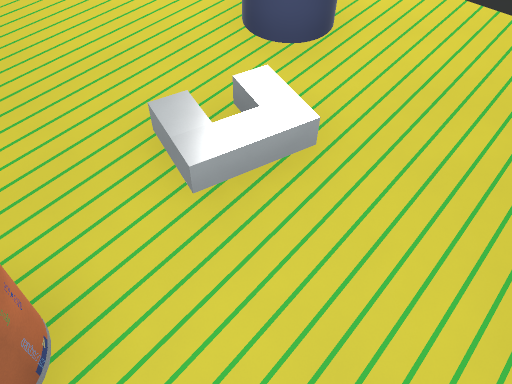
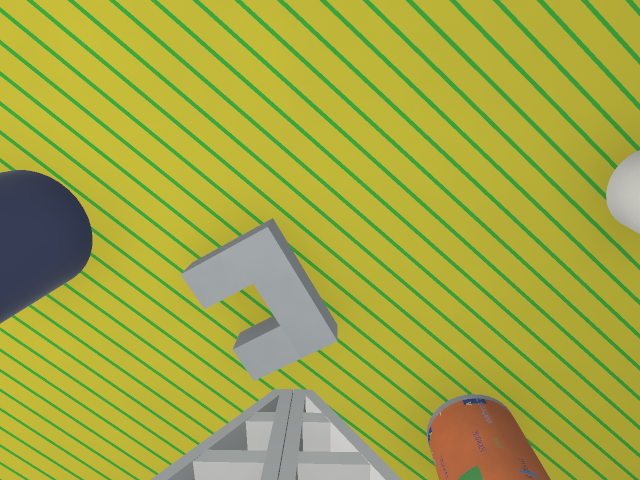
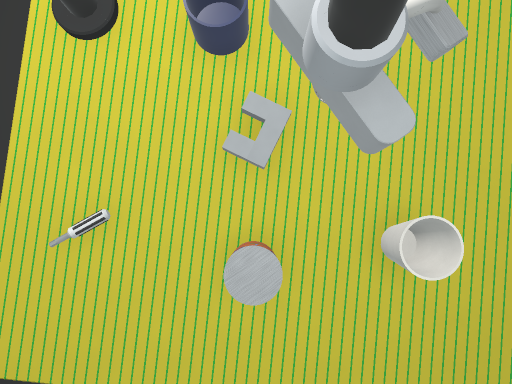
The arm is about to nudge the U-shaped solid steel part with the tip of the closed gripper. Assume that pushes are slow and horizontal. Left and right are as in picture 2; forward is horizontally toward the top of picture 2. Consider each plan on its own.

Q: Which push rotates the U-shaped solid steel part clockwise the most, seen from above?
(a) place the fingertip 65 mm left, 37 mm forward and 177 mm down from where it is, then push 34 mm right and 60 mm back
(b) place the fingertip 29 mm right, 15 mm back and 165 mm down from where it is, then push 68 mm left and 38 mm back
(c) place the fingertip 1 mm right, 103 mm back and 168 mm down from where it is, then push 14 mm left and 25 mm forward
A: (a)
